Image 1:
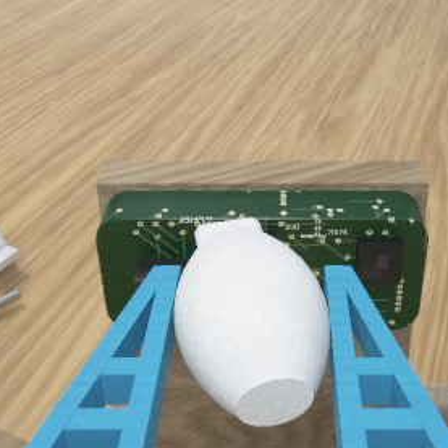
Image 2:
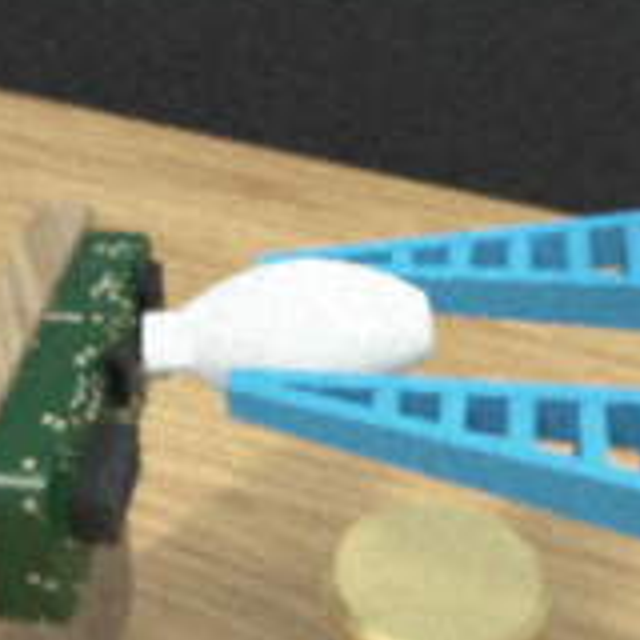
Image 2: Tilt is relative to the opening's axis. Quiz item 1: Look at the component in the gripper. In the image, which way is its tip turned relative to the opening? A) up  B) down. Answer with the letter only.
B
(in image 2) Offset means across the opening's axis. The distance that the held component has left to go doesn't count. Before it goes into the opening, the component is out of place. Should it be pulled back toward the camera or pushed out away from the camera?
Pushed out
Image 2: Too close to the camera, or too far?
Too close.
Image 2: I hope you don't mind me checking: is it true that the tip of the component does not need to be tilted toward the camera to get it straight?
Yes
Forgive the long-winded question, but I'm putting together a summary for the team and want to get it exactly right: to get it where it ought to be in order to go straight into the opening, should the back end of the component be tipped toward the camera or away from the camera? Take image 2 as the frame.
Toward
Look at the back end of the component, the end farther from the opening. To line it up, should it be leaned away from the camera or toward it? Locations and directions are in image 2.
Toward it
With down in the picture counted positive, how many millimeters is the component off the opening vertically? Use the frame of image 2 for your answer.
-22.3 mm
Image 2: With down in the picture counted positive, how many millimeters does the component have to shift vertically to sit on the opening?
22.3 mm
